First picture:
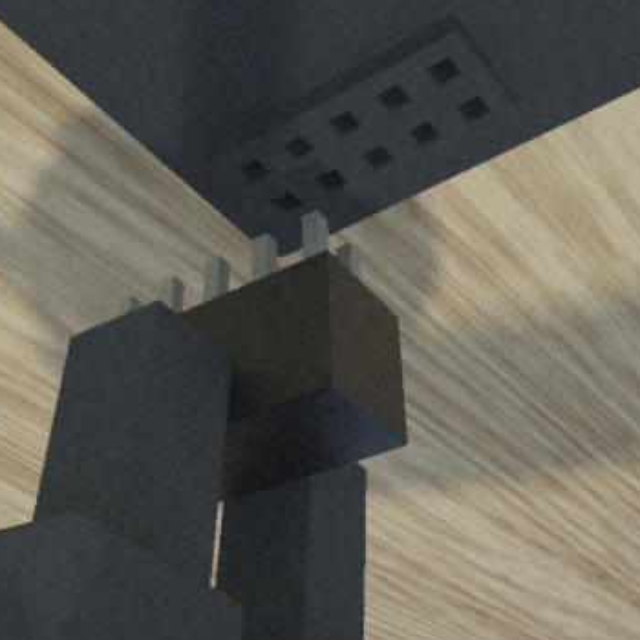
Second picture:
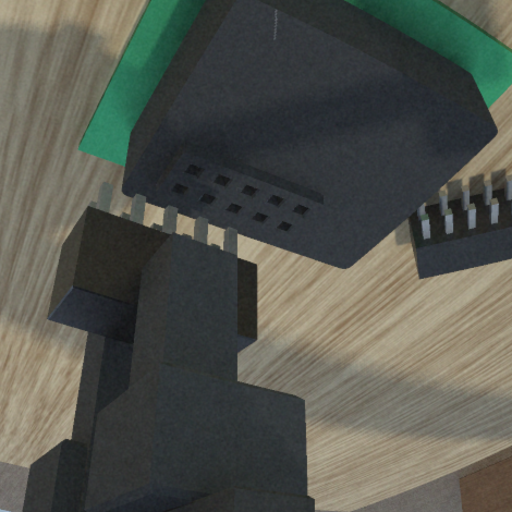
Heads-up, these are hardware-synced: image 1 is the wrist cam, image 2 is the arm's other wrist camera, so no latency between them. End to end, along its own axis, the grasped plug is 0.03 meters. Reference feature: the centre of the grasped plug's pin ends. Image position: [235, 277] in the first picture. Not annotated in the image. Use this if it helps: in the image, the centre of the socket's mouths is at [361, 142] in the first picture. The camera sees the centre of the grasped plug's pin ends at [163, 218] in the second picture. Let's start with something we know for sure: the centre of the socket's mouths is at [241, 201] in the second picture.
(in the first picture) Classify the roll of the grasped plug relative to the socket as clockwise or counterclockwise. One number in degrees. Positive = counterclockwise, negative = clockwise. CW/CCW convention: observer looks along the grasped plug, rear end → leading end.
-2
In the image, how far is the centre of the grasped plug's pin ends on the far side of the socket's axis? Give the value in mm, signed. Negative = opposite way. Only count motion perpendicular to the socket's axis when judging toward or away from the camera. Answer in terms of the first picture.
12.9
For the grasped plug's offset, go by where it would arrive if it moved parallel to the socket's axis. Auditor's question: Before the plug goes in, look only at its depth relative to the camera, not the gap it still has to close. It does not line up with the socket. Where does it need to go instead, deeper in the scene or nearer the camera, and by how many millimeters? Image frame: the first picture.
Nearer the camera, 12.9 mm
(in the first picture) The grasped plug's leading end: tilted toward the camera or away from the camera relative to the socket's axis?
Toward
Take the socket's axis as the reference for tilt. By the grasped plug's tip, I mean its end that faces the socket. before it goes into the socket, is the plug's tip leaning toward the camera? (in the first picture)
yes
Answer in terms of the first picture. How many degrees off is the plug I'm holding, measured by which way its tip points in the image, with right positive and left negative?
-2°
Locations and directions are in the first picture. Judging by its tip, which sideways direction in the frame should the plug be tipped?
Right
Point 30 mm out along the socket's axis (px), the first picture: [366, 312]
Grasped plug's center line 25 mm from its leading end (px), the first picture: [229, 433]
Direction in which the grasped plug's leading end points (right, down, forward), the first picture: [0.04, -0.76, 0.65]
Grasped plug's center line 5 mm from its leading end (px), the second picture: [161, 235]
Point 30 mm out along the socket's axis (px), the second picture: [242, 299]
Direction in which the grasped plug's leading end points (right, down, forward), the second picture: [0.10, -0.77, 0.63]
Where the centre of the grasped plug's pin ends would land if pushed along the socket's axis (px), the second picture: [167, 173]
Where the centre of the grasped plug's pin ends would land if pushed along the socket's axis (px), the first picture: [241, 202]
